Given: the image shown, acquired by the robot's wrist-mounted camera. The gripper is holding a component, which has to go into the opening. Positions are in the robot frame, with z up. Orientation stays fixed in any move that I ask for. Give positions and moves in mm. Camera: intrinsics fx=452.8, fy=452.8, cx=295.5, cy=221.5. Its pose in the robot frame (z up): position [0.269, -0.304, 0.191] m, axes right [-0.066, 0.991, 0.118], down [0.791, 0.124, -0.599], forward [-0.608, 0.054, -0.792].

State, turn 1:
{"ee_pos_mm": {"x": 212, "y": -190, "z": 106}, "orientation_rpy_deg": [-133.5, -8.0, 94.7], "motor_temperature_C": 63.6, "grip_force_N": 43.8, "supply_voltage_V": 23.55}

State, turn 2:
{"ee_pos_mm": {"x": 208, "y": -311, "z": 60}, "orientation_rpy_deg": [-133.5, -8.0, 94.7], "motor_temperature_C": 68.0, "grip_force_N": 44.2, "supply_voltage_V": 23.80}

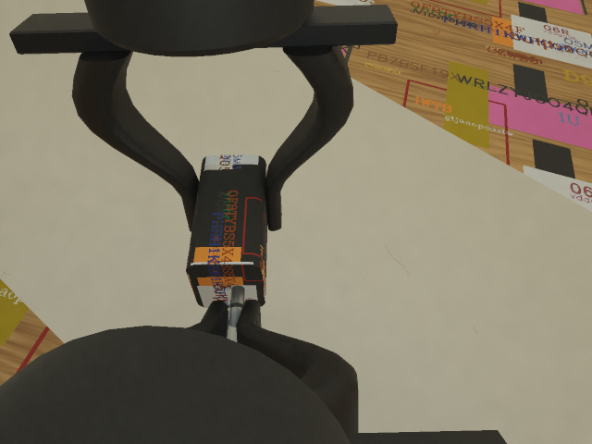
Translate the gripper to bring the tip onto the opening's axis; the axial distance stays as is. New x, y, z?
{"x": 208, "y": -315, "z": 59}
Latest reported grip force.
44.2 N
